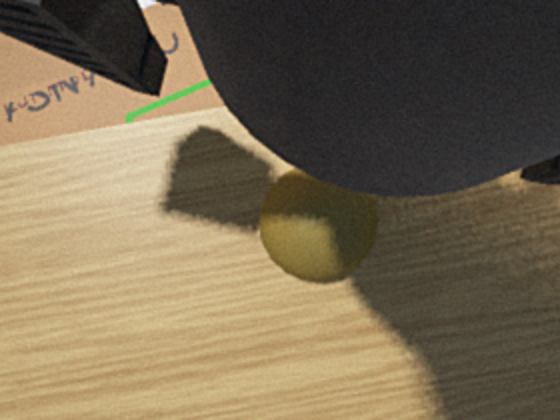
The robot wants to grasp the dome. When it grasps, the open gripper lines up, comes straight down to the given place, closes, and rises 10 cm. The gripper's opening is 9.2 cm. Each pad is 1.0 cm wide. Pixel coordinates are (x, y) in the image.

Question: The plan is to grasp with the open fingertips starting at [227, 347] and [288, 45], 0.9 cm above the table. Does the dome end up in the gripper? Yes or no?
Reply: No
